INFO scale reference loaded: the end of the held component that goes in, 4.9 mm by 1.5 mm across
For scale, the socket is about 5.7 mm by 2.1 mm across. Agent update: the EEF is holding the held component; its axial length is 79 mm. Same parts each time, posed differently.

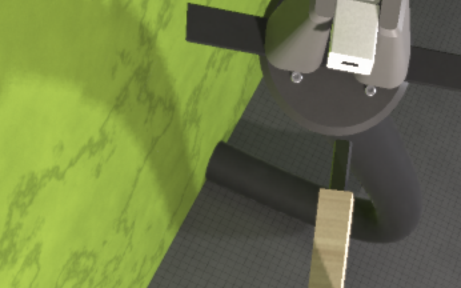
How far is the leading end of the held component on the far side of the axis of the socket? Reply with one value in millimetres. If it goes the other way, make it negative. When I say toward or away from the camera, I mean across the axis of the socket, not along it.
-11
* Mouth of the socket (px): [350, 64]

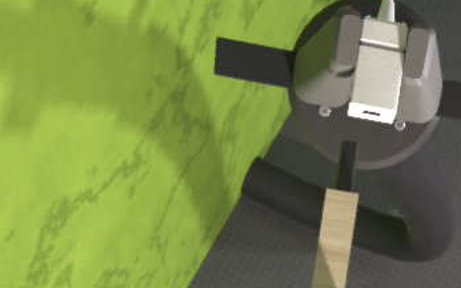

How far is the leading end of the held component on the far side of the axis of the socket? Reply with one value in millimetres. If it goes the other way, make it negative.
-3
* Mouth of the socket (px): [371, 113]

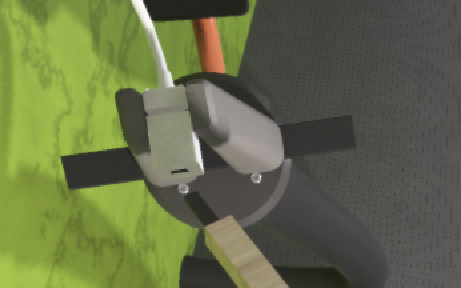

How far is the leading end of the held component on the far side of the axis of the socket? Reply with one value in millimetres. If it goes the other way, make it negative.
1
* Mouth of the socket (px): [179, 171]
